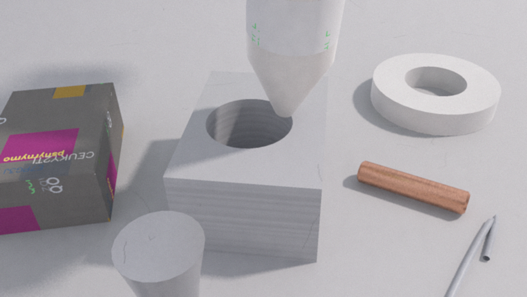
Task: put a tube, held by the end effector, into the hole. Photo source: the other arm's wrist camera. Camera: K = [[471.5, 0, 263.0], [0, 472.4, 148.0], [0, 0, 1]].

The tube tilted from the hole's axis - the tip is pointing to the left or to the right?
left

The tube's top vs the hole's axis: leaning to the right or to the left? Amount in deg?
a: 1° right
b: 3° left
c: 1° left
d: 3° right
d

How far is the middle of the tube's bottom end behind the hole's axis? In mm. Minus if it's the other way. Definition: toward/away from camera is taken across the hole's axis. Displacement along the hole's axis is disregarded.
4.1

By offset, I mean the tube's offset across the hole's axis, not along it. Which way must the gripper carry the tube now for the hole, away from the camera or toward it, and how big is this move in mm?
Toward the camera, 4.1 mm.

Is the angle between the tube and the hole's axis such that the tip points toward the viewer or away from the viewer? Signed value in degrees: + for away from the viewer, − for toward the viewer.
10
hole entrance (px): x=249, y=121
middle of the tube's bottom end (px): x=284, y=110
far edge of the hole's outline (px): x=249, y=98
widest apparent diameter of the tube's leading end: 20 px
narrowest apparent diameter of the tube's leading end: 13 px
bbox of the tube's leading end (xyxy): [274, 103, 294, 117]
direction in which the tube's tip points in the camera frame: [-0.04, 0.68, 0.73]
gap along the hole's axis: 1.8 mm
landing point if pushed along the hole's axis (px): x=284, y=114
